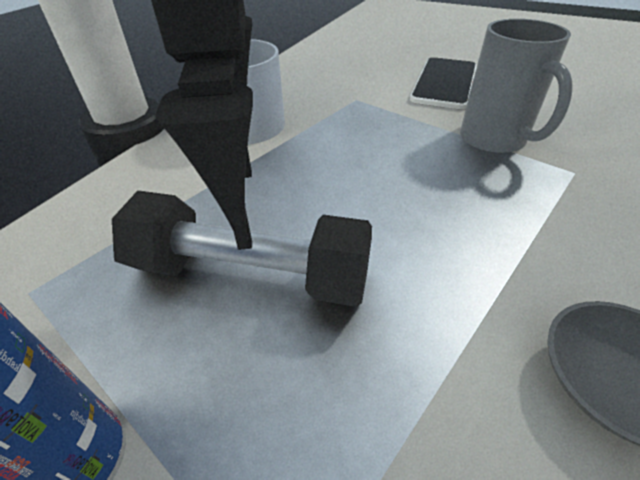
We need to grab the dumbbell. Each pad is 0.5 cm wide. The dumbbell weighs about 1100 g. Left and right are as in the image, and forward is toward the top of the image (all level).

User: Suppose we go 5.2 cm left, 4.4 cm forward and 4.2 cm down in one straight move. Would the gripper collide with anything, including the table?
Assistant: Yes.
